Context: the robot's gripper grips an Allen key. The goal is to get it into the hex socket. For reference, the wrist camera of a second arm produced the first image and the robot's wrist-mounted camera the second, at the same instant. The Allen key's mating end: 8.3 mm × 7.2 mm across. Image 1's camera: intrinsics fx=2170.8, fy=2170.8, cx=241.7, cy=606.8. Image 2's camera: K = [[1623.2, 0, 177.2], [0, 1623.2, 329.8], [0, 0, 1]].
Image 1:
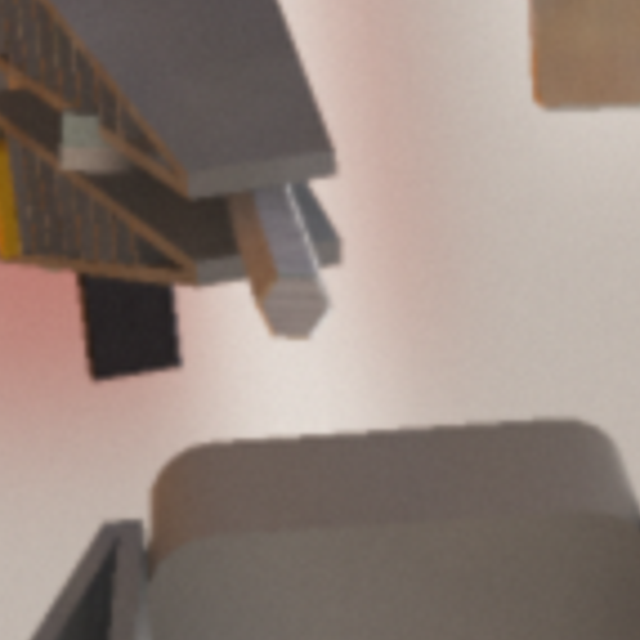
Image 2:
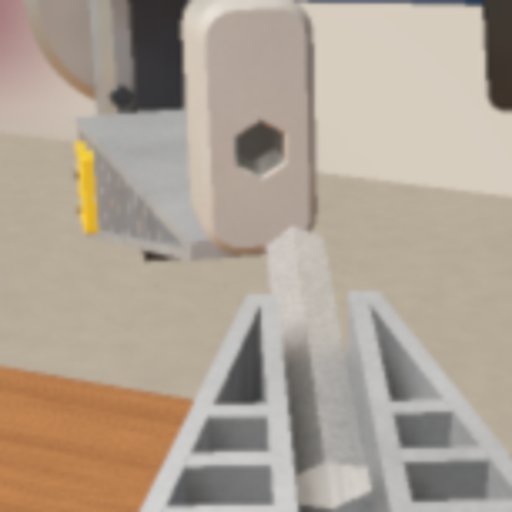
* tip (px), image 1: [295, 307]
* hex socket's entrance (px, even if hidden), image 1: [351, 513]
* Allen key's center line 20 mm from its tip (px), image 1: [276, 251]
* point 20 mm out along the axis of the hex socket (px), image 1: [337, 399]
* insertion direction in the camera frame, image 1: [0.02, 0.56, -0.83]
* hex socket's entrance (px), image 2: [261, 149]
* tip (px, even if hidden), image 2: [296, 255]
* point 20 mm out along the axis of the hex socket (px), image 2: [284, 181]
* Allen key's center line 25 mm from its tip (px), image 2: [307, 334]
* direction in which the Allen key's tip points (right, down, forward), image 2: [0.02, -0.40, 0.92]
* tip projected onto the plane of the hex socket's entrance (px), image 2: [240, 170]
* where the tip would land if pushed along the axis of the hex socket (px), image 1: [318, 548]
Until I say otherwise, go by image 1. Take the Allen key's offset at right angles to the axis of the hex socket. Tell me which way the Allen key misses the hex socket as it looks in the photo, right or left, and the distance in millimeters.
Left, 3 millimeters
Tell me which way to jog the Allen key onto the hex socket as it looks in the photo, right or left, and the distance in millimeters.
Right, 3 millimeters
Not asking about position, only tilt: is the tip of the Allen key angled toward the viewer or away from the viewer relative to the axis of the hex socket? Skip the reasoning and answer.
toward
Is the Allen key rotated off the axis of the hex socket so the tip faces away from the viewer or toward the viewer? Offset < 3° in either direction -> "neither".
toward
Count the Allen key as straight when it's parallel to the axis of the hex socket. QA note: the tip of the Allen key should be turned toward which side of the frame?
Left
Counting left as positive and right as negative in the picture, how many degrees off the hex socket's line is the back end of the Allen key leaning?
4°
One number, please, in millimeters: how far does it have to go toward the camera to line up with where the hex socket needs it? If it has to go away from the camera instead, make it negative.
+3 mm
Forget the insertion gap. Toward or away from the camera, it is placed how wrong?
Too far away from the camera
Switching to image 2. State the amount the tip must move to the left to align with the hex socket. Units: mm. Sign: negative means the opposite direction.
-3
